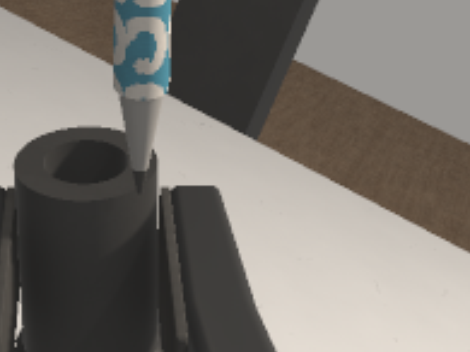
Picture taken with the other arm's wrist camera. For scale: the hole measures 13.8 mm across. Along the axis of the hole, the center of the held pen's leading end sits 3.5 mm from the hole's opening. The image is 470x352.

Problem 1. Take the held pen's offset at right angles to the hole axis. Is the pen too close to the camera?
Yes.
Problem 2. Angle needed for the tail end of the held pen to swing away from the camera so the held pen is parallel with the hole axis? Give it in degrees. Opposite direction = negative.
2
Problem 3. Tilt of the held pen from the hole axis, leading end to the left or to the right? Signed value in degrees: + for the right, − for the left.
-1
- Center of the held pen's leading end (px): (139,193)
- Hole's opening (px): (85,161)
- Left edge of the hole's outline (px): (43,161)
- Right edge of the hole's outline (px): (128,160)
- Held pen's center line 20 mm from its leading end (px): (141,68)
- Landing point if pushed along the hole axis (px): (139,214)
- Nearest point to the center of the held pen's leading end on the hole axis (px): (85,141)
